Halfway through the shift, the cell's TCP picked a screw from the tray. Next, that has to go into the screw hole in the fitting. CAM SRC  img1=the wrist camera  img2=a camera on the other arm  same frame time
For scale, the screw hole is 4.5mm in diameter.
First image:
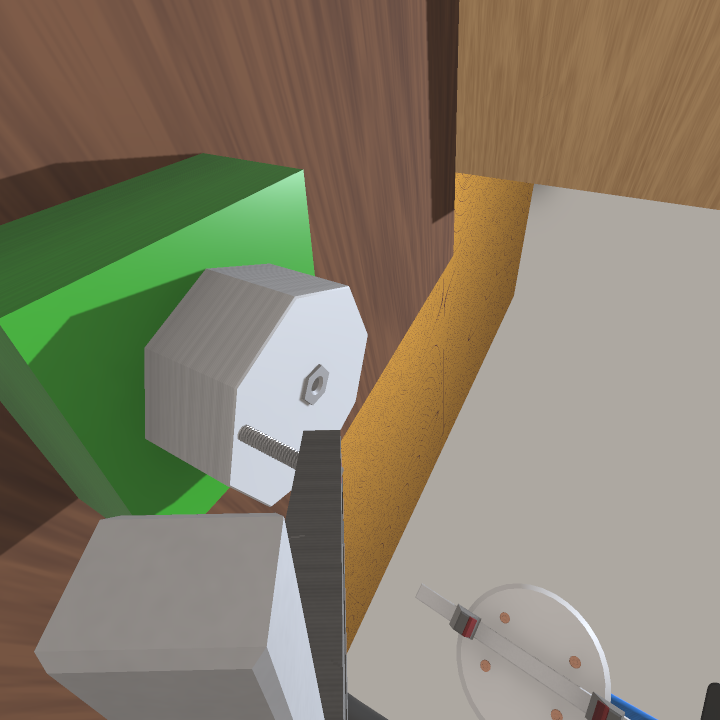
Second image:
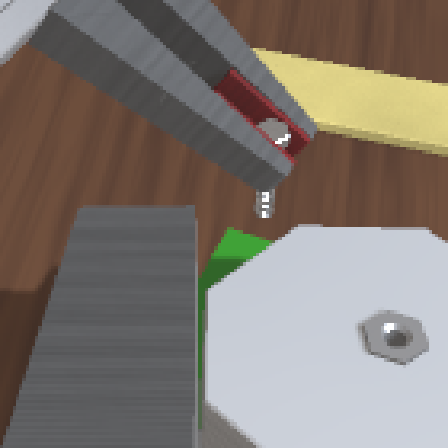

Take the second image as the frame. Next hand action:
Tilt the screw's back end 7 deg to the far side, pivoting on its tip. Move the screw 30.4 mm right and 24.2 mm to the near side. Then push it straight in.
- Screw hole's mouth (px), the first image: (317, 385)
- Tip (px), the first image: (242, 432)
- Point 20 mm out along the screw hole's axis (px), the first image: (373, 408)
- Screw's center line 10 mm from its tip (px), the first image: (278, 450)
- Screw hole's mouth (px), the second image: (396, 335)
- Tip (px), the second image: (263, 211)
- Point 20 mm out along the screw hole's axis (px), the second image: (412, 264)
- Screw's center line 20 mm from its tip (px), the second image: (270, 147)
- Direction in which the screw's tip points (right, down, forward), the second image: [-0.06, 0.63, 0.78]
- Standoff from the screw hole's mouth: 5.0 mm
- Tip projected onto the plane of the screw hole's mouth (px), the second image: (262, 228)
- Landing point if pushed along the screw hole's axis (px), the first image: (226, 423)

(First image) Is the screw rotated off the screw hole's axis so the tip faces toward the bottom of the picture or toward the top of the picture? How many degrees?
Up, 2 deg

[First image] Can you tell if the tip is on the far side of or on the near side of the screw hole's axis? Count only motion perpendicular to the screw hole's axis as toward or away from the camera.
Near side
